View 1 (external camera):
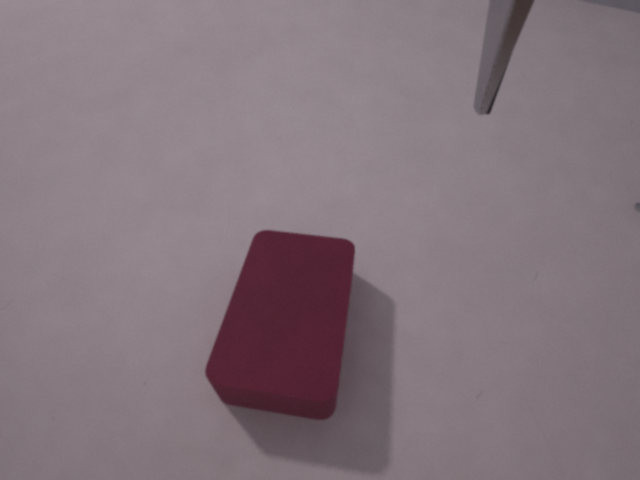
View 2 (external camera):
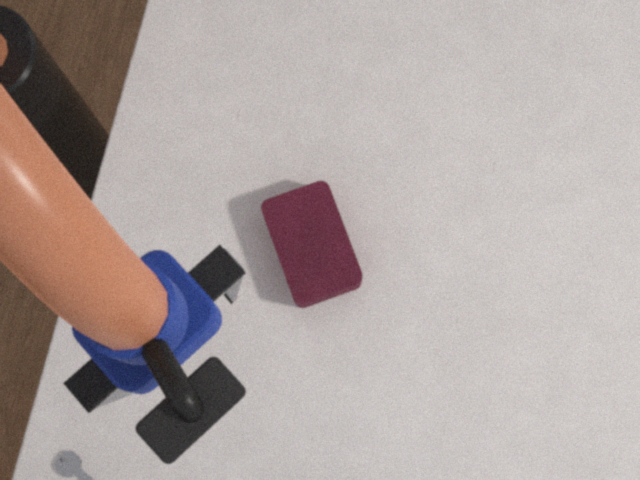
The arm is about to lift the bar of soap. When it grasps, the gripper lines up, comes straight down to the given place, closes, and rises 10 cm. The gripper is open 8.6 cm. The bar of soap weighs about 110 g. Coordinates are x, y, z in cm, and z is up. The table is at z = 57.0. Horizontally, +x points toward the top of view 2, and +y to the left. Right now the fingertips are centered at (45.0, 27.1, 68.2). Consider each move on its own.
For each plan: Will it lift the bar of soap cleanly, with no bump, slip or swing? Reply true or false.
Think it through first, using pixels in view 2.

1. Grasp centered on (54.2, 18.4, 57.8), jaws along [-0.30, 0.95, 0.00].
Open fingertips: (262, 260) and (363, 229)
Their height above the table: 0.8 cm
Way in: clear.
The fingers overlap it by 1.9 cm from their tips.
Width at the pads: 5.7 cm
Once gripped, the pads press on it head-on.
Weight: about 110 g
Center of mass: (311, 244), 0.1 cm horizontally from the middle of where it's gripped
The pads can hold that.
Answer: true

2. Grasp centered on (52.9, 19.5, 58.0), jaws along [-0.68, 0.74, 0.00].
Open fingertips: (260, 295) and (339, 224)
Their height above the table: 1.0 cm
Way in: a finger hits the bar of soap at (341, 221).
Answer: false

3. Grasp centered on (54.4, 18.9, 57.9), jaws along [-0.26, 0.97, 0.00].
Open fingertips: (256, 255) and (358, 228)
Their height above the table: 0.9 cm
Way in: clear.
The fingers overlap it by 1.7 cm from their tips.
Width at the pads: 5.8 cm
Once gripped, the pads press on it about 5° from head-on.
Weight: about 110 g
Center of mass: (311, 244), 0.4 cm horizontally from the middle of where it's gripped
The pads can hold that.
Answer: true

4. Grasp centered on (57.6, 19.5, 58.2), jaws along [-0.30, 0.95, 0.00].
Open fingertips: (249, 219) and (350, 188)
Their height above the table: 1.2 cm
Way in: clear.
The fingers overlap it by 1.5 cm from their tips.
Width at the pads: 5.7 cm
Once gripped, the pads press on it head-on.
Weight: about 110 g
Center of mass: (311, 244), 3.6 cm horizontally from the middle of where it's gripped
The pads can hold that.
Answer: true

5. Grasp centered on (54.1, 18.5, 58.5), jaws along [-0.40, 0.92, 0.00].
Open fingertips: (262, 265) and (360, 224)
Their height above the table: 1.5 cm
Way in: clear.
The fingers overlap it by 1.2 cm from their tips.
Width at the pads: 5.8 cm
Once gripped, the pads press on it head-on.
Weight: about 110 g
Center of mass: (311, 244), 0.1 cm horizontally from the middle of where it's gripped
The pads can hold that.
Answer: true

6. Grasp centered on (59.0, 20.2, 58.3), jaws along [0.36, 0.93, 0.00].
Open fingertips: (242, 168) and (340, 204)
Their height above the table: 1.3 cm
Way in: clear.
The fingers overlap it by 1.4 cm from their tips.
They only catch its edge, so the first finger pushes it aside.
Answer: false

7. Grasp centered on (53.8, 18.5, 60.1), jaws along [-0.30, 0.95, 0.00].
Open fingertips: (260, 260) and (364, 227)
Their height above the table: 3.1 cm
Way in: clear.
Between the pads: nothing. They close 0.5 cm short of it.
Answer: false

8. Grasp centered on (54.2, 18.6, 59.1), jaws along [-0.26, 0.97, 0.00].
Open fingertips: (259, 255) and (363, 228)
Their height above the table: 2.1 cm
Way in: clear.
The fingers overlap it by 0.6 cm from their tips.
Width at the pads: 5.8 cm
Once gripped, the pads press on it about 5° from head-on.
Weight: about 110 g
Center of mass: (311, 244), 0.1 cm horizontally from the middle of where it's gripped
The pads can hold that.
Answer: true
